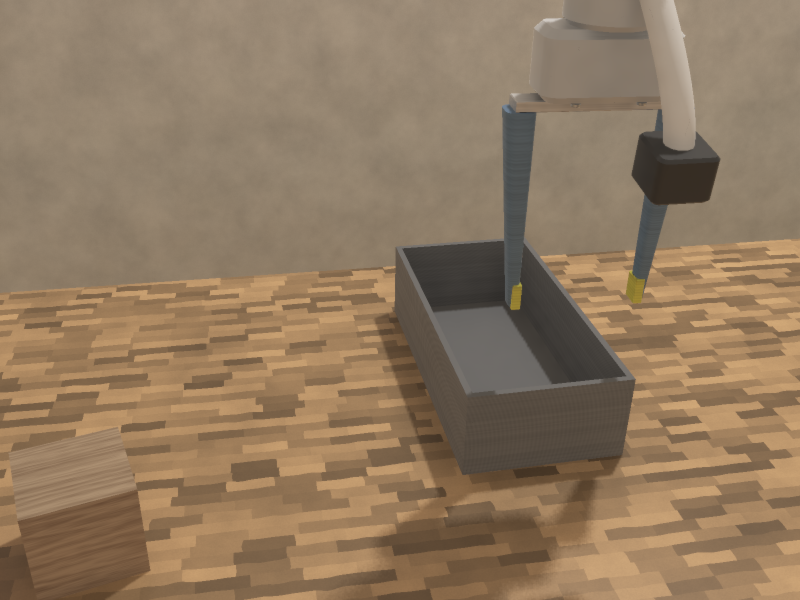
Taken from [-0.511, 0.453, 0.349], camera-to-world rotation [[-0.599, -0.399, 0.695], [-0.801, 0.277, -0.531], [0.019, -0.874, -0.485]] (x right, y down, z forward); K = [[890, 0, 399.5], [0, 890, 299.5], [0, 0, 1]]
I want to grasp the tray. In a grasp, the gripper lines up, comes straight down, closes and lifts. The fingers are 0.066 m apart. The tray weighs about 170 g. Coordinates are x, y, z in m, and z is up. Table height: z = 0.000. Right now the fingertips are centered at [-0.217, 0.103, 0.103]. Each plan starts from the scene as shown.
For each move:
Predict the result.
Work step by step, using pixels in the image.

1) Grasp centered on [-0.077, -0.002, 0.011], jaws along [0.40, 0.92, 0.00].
Open fingertips: [483, 299] and [562, 291]
Their height above the table: 0.011 m
Way in: clear.
The fingers overlap it by 0.045 m from their tips.
Width at the pads: 0.003 m
Once gripped, the pads press on it head-on.
Weight: about 170 g
Center of mass: [496, 349], 0.100 m horizontally from the middle of where it's gripped
The pads can hold that.
Answer: It's held firmly, and lifts cleanly.

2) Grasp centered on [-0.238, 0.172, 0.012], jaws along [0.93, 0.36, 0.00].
Open fingertips: [447, 470] and [552, 514]
Their height above the table: 0.012 m
Way in: clear.
Between the pads: nothing. They close 0.010 m to the side of it.
Answer: The fingers miss it, and close on air.

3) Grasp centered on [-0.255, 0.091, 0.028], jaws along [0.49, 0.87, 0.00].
Open fingertips: [566, 437] and [673, 429]
Their height above the table: 0.028 m
Way in: clear.
Between the pads: nothing. They close 0.006 m to the side of it.
Answer: The fingers miss it, and close on air.

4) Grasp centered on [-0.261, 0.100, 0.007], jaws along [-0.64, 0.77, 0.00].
Open fingertips: [612, 509] and [615, 438]
Their height above the table: 0.007 m
Way in: a finger hits the tray at [622, 371].
Answer: A finger hits the tray on the way in.

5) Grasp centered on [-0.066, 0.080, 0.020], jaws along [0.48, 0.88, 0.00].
Open fingertips: [391, 311] and [477, 306]
Their height above the table: 0.020 m
Way in: clear.
The fingers overlap it by 0.036 m from their tips.
Width at the pads: 0.003 m
Once gripped, the pads press on it head-on.
Weight: about 170 g
Center of mass: [496, 349], 0.082 m horizontally from the middle of where it's gripped
The pads can hold that.
Answer: It's held firmly, and lifts cleanly.
